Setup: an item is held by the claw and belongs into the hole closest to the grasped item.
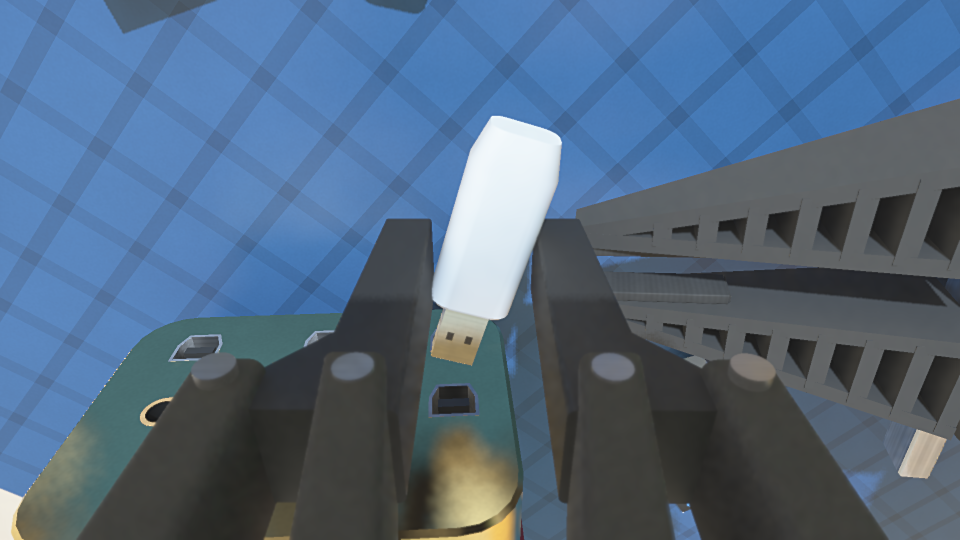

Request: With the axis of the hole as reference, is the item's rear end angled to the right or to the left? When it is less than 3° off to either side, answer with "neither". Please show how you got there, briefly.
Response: Tip at (452, 349)
30 mm back along its center line: (497, 214)
If it were straight, that would be at (447, 208)
The difference has a component of 50.0 px to the right
At about 5.92 px/mm, that's 50.0 / 5.92 = 8.4 mm
Its rear end leans asin(8.4 / 30) = 16° that way, so its tip points to the left
=> right
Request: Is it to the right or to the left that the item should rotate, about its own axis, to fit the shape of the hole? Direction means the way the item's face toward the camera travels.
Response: right
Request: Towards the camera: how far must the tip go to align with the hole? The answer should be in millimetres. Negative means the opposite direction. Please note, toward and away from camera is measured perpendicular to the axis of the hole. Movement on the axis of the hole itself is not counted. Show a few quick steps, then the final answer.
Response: Tip at (452, 349), hole at (453, 399)
Gap along the axis ≈ 12.4 mm
Pushed straight in, it lands at (453, 397)
Its miss has a component of 2.2 px further from the camera
Scale that way ≈ 3.42 px/mm
Offset = 2.2 / 3.42 = 0.6 mm
=> 0.6
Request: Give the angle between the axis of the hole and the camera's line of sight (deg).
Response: 47
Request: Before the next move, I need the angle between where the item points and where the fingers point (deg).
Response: 91
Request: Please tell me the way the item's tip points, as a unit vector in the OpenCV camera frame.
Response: [-0.28, 0.83, 0.48]
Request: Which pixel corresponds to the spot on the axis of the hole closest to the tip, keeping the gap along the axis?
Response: (452, 351)
